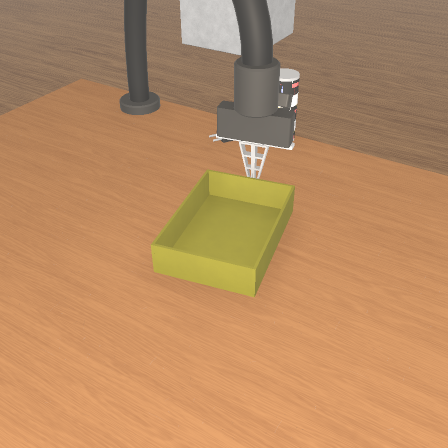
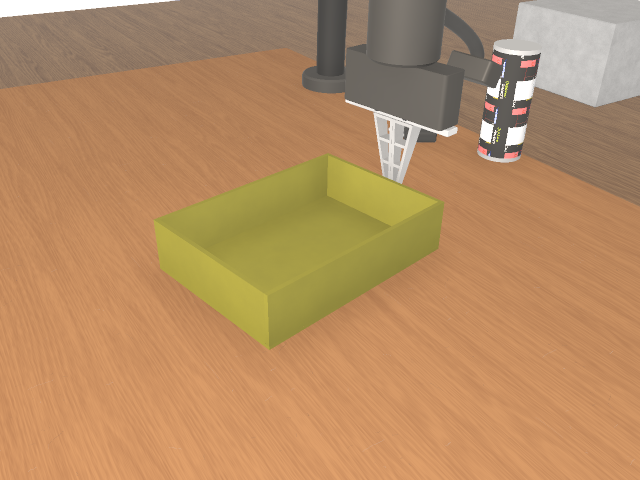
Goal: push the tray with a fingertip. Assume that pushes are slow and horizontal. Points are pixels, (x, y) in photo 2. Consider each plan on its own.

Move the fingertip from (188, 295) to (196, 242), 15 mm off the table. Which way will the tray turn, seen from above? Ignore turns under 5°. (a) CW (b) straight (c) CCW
a

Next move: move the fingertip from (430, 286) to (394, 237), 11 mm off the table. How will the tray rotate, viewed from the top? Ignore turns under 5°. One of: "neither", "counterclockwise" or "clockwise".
counterclockwise

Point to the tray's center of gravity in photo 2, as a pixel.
(303, 243)

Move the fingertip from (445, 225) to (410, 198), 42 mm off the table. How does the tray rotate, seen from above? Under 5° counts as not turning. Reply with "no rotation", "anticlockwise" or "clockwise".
anticlockwise

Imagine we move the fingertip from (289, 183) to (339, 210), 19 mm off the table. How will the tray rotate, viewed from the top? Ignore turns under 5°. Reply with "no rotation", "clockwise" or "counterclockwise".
clockwise

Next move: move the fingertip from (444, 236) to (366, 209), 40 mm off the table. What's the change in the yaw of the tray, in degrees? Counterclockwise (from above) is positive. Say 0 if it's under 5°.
17
